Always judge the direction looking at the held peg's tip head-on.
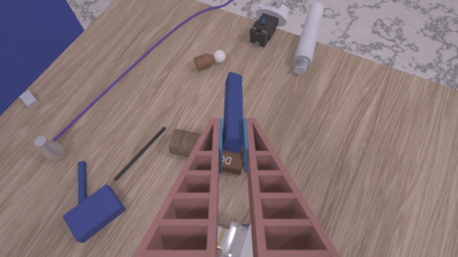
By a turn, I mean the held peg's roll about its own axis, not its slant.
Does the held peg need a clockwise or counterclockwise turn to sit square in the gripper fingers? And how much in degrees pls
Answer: 18° clockwise
